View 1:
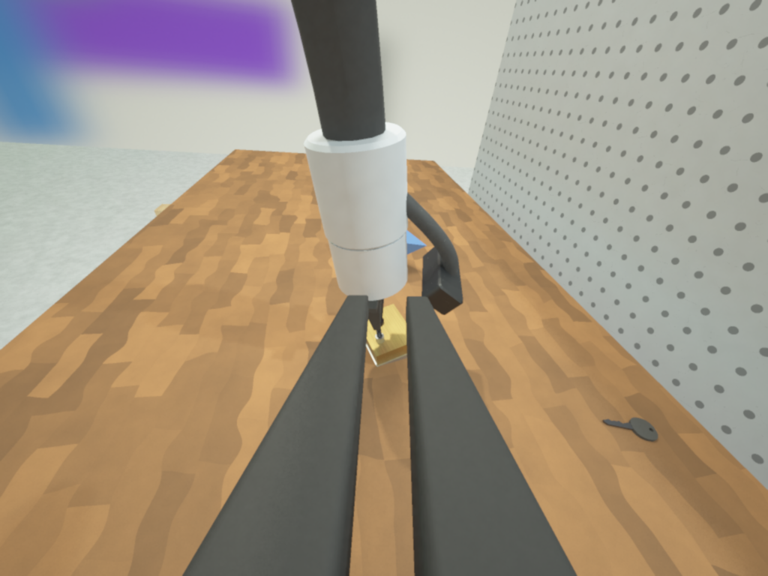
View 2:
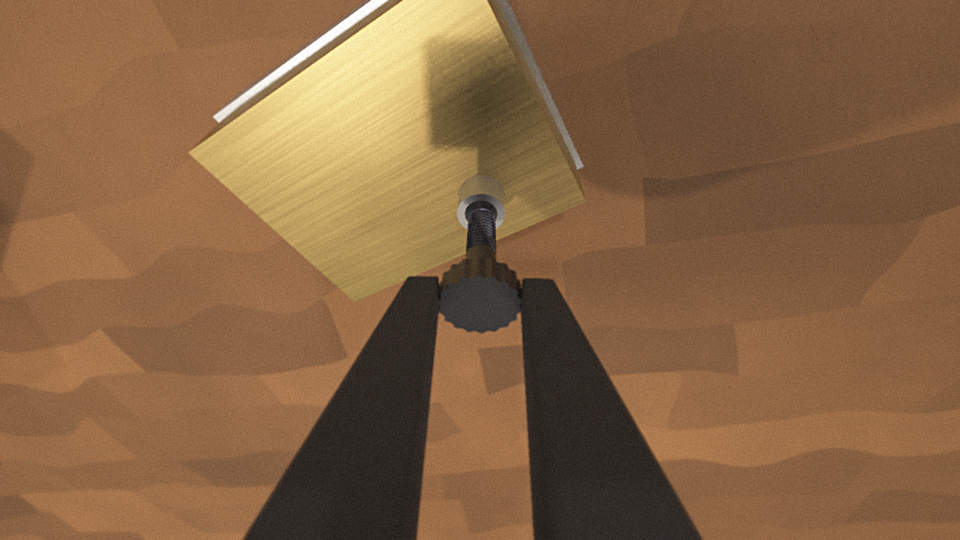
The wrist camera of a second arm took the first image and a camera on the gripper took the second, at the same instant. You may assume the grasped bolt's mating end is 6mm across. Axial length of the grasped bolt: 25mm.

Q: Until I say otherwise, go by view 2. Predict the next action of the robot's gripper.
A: It's lined up and straight, so push it straight in.

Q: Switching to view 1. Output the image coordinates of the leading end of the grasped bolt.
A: [379, 335]

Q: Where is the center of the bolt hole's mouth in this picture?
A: [379, 335]

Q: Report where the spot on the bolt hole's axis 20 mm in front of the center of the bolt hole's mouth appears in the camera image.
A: [378, 324]

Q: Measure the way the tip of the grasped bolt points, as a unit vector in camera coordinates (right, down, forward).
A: [0.07, 0.76, 0.65]

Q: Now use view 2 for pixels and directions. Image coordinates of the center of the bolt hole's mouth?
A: [481, 214]

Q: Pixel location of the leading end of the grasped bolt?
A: [481, 219]

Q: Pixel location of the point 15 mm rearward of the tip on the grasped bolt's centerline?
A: [480, 267]

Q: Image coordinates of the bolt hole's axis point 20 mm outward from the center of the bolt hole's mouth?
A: [479, 279]

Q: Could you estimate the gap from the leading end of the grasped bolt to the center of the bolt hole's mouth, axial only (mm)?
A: 1.3

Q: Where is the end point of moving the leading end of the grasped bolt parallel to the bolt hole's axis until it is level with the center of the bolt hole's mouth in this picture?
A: [481, 215]

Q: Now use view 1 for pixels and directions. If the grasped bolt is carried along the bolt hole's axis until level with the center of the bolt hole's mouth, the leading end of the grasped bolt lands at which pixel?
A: [379, 336]

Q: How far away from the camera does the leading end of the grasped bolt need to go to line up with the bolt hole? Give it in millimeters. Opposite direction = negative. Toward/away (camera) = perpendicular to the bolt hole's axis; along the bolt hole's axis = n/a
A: 0.1
